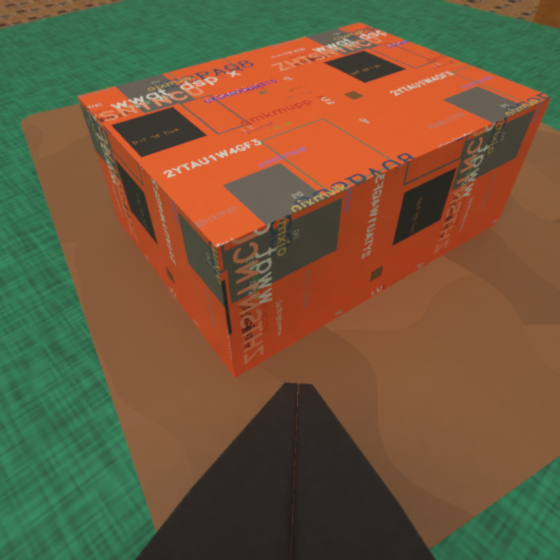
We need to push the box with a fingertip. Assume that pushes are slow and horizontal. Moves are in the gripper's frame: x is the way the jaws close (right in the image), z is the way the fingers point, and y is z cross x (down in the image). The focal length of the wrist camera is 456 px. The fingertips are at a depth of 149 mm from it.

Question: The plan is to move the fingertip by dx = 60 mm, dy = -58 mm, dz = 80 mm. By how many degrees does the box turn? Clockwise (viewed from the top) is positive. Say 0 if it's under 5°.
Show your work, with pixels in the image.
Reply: The push goes from (298, 391) to (432, 212).
In the image, it goes mostly up.
The center of mass is at (309, 166). Projected to the push's height, it's at (307, 196).
The push's line passes right of the center of mass.
Pushing up, right of the center of mass, turns it counterclockwise.
Answer: -10

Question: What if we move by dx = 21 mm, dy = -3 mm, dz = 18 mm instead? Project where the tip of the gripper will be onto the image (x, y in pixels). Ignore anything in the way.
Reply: (357, 367)

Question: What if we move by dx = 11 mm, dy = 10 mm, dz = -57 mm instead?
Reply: (344, 552)

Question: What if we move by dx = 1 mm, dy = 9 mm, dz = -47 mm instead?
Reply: (298, 515)

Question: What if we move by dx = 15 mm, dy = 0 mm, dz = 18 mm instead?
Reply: (339, 374)
